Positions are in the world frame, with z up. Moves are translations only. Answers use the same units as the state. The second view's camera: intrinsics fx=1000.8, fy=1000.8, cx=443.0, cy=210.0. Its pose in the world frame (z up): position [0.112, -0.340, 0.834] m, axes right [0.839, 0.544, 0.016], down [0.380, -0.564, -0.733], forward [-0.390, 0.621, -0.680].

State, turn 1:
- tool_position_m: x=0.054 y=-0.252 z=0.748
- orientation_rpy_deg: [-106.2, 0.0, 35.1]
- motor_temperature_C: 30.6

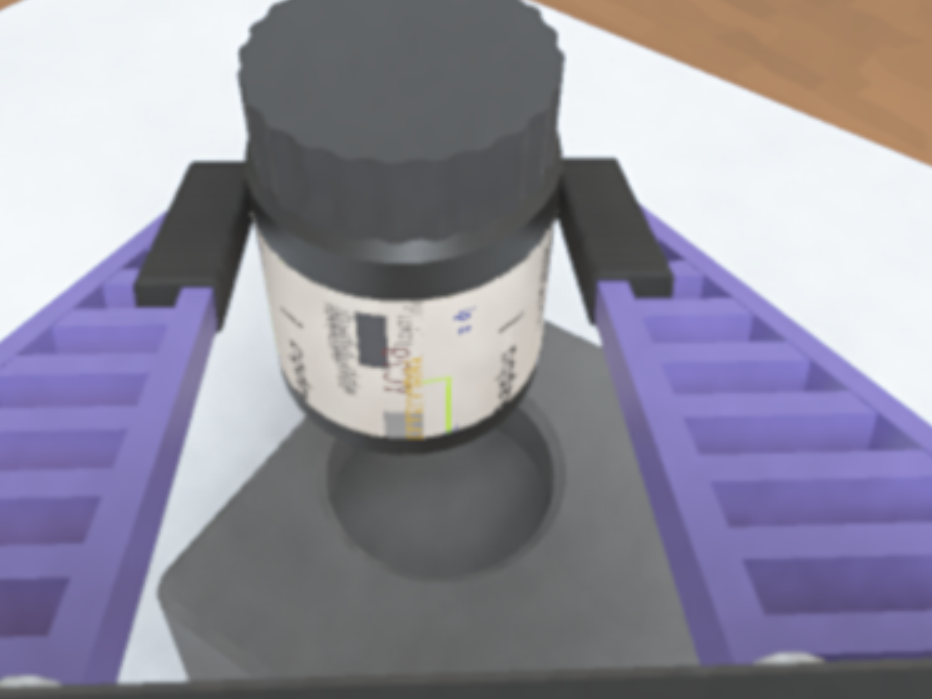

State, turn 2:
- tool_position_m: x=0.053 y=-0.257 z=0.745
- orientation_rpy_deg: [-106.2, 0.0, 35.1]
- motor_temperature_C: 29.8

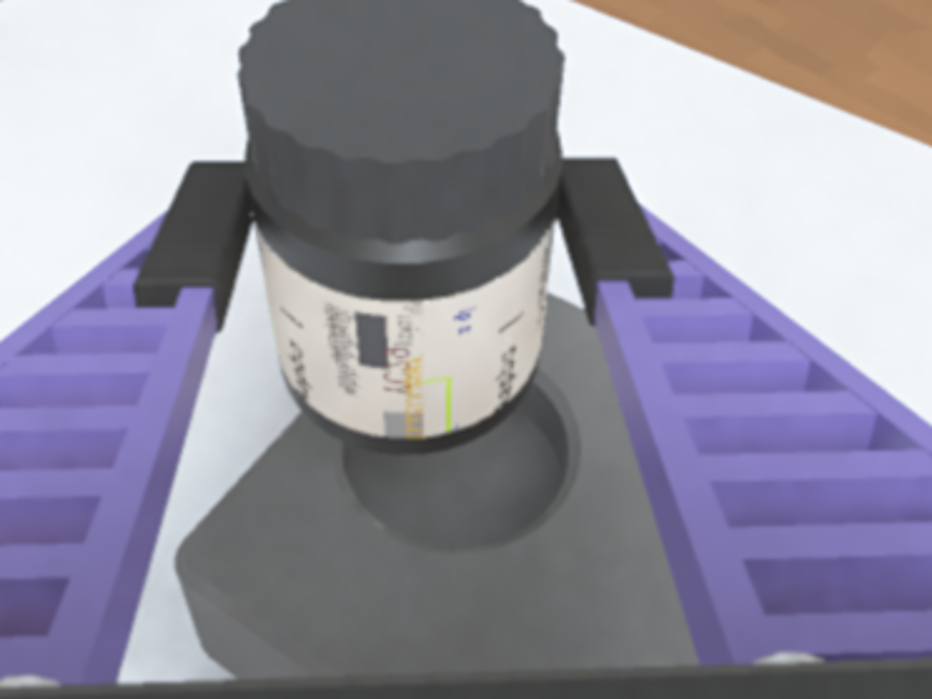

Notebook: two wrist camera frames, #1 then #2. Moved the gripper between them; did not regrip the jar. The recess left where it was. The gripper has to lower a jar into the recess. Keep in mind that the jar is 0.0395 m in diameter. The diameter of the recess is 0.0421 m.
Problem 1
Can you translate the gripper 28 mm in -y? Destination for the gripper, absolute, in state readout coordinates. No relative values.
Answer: x=0.053 y=-0.285 z=0.745
